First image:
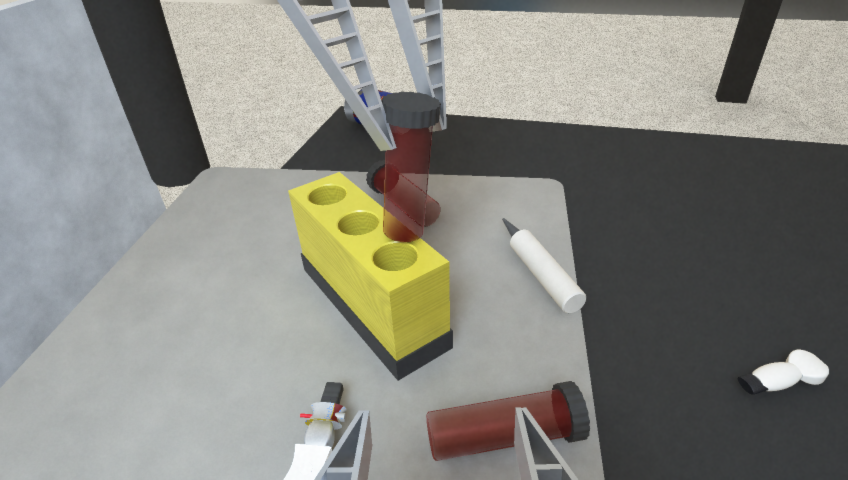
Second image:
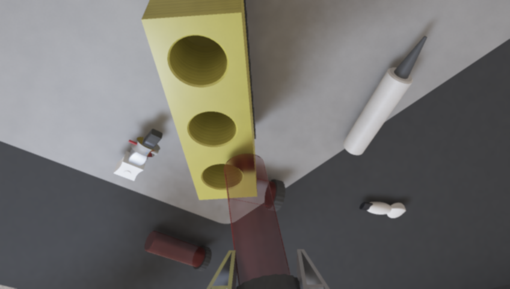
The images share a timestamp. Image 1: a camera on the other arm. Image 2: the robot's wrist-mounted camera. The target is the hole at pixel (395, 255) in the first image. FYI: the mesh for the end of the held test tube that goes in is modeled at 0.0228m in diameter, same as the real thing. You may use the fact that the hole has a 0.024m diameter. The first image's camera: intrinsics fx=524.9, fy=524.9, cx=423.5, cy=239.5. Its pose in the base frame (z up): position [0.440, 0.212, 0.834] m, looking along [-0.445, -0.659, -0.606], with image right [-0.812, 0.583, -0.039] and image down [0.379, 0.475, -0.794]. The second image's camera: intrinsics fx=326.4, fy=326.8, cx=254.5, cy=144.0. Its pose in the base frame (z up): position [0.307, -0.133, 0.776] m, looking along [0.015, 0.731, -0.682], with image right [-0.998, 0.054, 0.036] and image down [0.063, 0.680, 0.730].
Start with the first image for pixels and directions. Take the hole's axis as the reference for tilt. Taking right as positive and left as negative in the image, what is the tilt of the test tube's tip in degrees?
-7°
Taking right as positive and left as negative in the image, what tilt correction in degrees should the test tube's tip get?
7°
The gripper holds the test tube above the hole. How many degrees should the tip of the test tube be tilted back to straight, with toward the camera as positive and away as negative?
-3°
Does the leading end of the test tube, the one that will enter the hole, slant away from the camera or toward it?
toward
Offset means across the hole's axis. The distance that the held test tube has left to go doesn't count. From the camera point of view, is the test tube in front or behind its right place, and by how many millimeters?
Behind, 17.7 mm
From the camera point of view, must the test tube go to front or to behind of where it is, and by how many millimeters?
To front, 17.7 mm
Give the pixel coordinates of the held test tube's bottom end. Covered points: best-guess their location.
(403, 232)
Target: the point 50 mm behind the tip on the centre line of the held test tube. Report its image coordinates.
(408, 149)
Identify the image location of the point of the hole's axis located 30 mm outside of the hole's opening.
(390, 209)
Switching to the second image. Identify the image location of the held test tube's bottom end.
(244, 165)
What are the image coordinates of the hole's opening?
(222, 177)
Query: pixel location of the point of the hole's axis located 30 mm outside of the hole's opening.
(220, 222)
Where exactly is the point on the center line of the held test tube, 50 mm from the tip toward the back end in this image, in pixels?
(259, 249)
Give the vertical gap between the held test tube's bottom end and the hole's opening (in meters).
0.0022 m
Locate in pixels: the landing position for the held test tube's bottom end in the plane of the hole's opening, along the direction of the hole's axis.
(243, 162)
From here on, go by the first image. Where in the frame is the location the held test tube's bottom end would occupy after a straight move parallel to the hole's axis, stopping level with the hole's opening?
(403, 235)
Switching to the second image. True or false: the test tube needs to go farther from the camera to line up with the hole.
True
